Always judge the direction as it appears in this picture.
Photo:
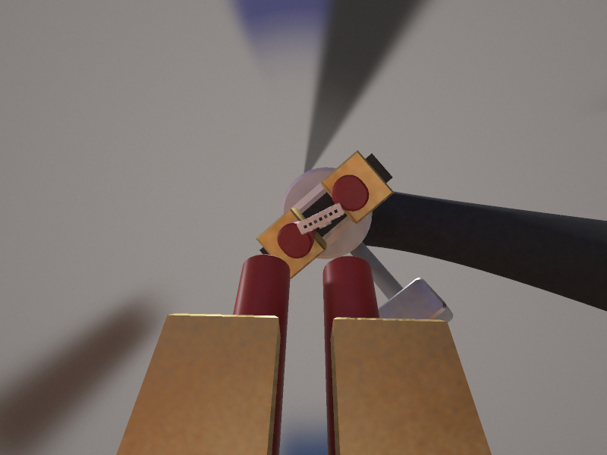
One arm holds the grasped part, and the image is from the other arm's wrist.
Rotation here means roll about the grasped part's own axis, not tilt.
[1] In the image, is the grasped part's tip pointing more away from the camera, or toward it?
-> toward
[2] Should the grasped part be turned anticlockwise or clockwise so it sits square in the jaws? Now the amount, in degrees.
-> 14° anticlockwise
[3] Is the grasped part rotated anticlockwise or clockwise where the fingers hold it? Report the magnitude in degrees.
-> 14° clockwise
